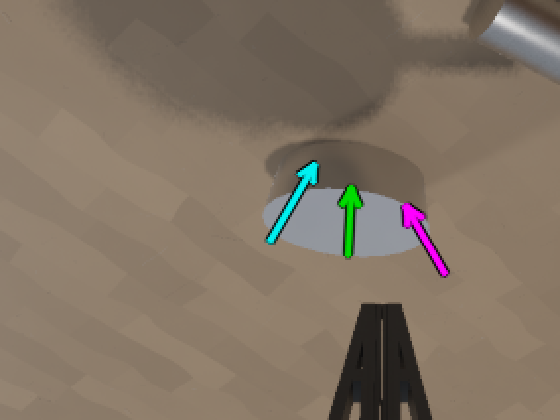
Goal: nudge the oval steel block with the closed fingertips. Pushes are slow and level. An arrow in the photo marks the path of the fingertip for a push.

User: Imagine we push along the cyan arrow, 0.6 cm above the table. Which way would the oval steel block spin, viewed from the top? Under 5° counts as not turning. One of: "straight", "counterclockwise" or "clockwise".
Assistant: clockwise

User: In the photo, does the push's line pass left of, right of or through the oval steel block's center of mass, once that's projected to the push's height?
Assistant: Left of it

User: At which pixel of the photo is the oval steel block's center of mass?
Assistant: (349, 197)

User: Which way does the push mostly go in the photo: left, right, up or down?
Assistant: up
